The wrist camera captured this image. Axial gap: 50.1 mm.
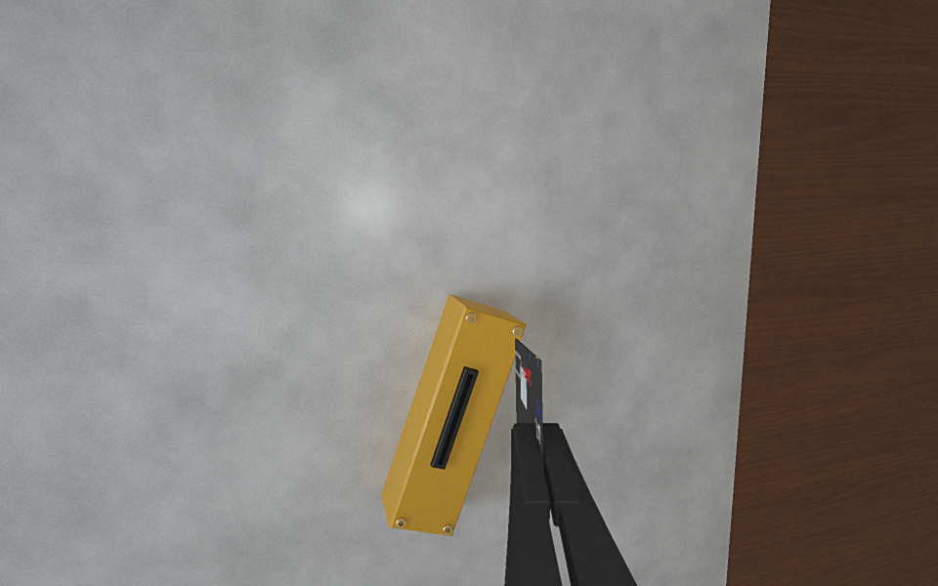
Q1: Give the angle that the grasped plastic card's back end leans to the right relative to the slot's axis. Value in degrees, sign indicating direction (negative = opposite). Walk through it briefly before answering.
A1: Tip at (516, 394)
50 mm back along its center line: (528, 418)
If it were straight, that would be at (563, 440)
The difference has a component of 32.9 px to the left
At about 2.38 px/mm, that's 32.9 / 2.38 = 13.8 mm
Its back end leans asin(13.8 / 50) = 16° that way, so its tip points to the right
So: -16
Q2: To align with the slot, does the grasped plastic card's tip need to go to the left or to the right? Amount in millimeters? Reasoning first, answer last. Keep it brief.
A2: Tip at (516, 394), slot at (455, 419)
Gap along the axis ≈ 50.1 mm
Pushed straight in, it lands at (484, 362)
Its miss has a component of 29.2 px to the right
Scale that way ≈ 1.68 px/mm
Offset = 29.2 / 1.68 = 17.4 mm
So: left, 17.4 mm
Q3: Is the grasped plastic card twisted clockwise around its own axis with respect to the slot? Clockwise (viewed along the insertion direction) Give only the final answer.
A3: no
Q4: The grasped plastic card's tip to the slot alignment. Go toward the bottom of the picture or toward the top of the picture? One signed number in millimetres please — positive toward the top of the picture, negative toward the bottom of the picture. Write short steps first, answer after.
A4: Tip at (516, 394), slot at (455, 419)
Gap along the axis ≈ 50.1 mm
Pushed straight in, it lands at (484, 362)
Its miss has a component of 54.2 px toward the top of the picture
Scale that way ≈ 1.65 px/mm
Offset = 54.2 / 1.65 = 32.8 mm
So: -32.8
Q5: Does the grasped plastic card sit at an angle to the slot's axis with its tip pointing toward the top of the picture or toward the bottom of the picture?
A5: down
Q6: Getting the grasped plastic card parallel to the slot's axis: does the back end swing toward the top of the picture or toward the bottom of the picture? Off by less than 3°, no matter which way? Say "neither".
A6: down
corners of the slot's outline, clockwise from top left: (468, 373), (473, 375), (442, 465), (437, 464)
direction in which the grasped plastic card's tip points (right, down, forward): [0.00, 0.00, 1.00]
